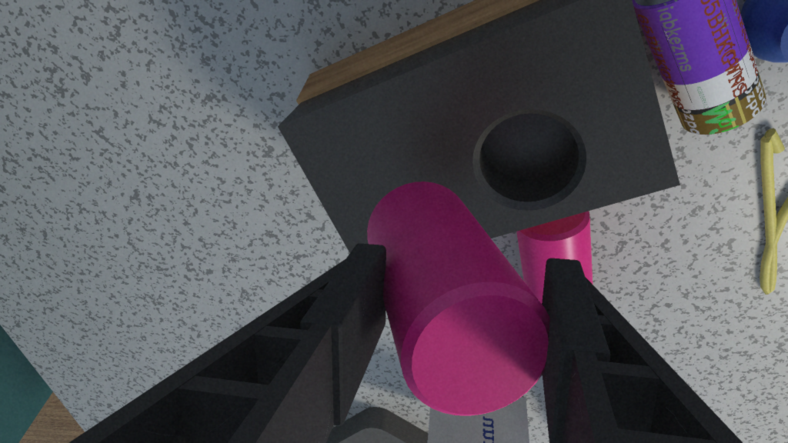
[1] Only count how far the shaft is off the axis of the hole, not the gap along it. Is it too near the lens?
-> No

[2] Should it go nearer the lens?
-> Yes

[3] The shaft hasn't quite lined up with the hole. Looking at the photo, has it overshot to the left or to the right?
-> It has overshot to the left.

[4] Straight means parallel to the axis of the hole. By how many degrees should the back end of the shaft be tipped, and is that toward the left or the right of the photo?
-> 19°, toward the left.

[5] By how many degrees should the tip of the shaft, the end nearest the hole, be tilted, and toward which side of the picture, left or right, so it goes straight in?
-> 19° to the right

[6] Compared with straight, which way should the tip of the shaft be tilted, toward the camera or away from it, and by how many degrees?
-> Toward the camera, 11°
